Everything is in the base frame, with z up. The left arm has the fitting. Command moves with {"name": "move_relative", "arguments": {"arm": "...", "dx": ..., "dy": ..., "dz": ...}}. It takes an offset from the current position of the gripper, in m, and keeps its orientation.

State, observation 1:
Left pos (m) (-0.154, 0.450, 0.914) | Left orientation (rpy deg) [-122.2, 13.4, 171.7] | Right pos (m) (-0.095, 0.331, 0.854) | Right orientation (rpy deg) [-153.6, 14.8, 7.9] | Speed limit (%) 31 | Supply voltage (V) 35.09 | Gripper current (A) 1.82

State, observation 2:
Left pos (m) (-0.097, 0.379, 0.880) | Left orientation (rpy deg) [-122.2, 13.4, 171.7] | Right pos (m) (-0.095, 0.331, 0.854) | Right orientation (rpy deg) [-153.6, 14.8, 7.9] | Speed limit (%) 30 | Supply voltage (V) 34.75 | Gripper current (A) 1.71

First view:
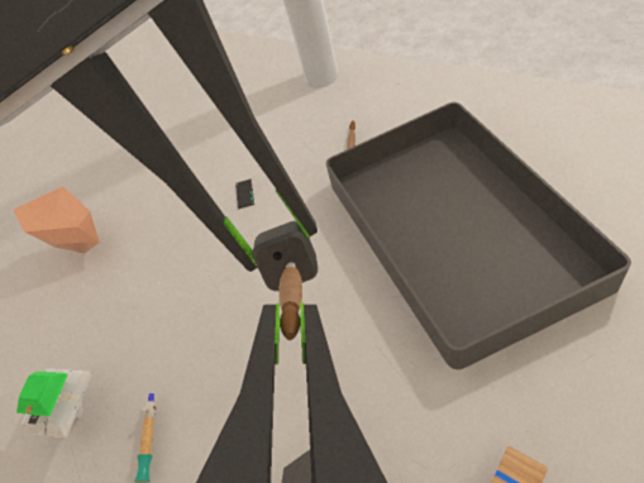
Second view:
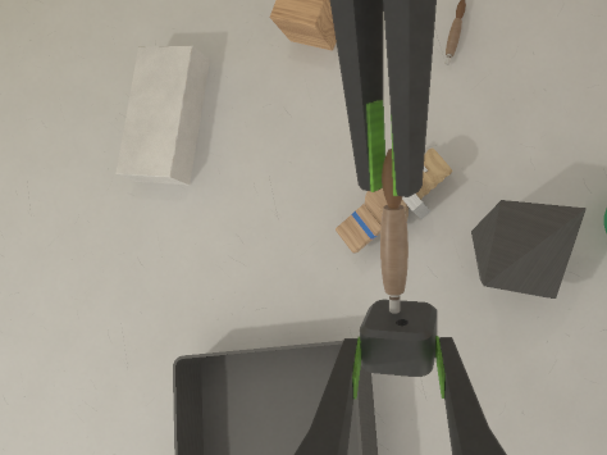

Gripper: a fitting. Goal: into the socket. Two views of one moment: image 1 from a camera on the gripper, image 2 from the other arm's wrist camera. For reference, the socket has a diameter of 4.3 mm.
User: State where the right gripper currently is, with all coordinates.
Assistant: (-0.095, 0.331, 0.854)

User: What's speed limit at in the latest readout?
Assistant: 30%
